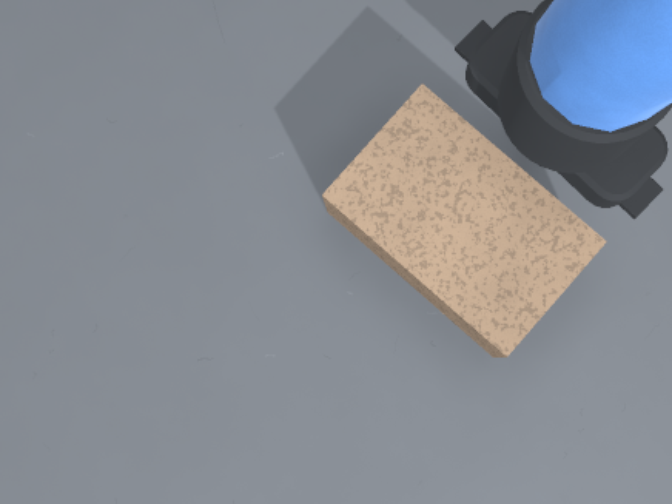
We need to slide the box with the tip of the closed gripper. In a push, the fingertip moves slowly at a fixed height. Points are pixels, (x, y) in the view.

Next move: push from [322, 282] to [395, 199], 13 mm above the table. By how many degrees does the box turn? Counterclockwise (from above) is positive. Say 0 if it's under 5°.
-21
